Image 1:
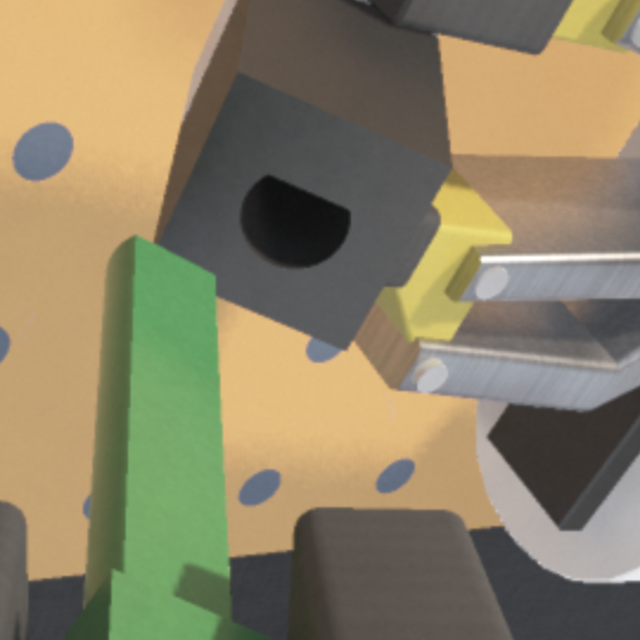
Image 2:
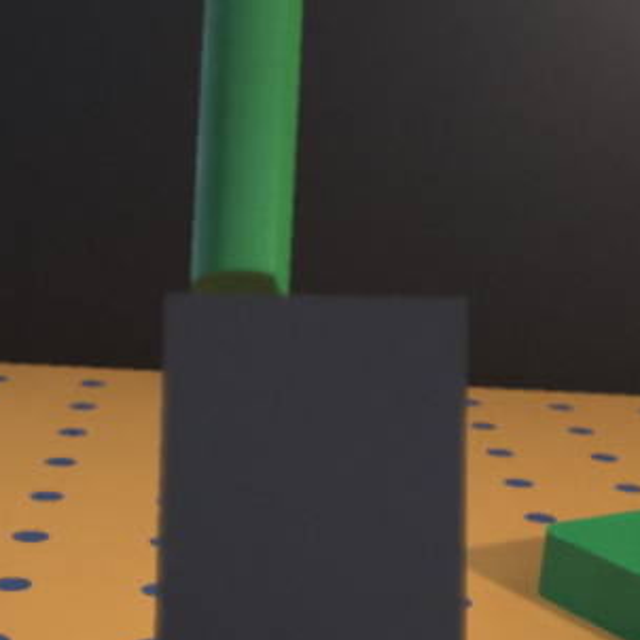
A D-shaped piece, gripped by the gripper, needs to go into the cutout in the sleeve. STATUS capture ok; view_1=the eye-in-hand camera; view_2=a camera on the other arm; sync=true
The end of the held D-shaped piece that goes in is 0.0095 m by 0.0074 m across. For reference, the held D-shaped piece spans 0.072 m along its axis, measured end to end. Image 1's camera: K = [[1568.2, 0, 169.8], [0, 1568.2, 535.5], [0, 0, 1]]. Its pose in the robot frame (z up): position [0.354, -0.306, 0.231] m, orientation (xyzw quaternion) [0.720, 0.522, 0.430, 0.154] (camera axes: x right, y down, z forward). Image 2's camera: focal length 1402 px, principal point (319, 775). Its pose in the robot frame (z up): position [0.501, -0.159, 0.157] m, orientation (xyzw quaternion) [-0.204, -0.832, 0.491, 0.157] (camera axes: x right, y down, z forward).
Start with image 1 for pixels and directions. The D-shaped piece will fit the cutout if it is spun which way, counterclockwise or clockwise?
counterclockwise

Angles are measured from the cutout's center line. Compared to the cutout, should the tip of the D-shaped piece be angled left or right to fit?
Right.

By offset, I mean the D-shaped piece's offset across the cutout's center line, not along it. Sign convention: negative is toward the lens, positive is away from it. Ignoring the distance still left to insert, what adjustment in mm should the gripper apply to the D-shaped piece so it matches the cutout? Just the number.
-3

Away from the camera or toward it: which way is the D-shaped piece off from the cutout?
away
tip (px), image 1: (160, 279)
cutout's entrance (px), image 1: (295, 219)
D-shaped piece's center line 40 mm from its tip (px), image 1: (157, 574)
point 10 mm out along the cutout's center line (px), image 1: (290, 271)
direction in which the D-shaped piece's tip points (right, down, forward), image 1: [0.00, -0.61, 0.79]
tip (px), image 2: (248, 291)
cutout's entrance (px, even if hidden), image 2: (315, 357)
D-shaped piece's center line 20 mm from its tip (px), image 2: (260, 53)
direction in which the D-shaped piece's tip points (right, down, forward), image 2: [-0.05, 1.00, -0.02]
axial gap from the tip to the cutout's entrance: 10 mm
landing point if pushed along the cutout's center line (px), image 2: (245, 405)
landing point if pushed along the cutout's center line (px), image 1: (171, 228)
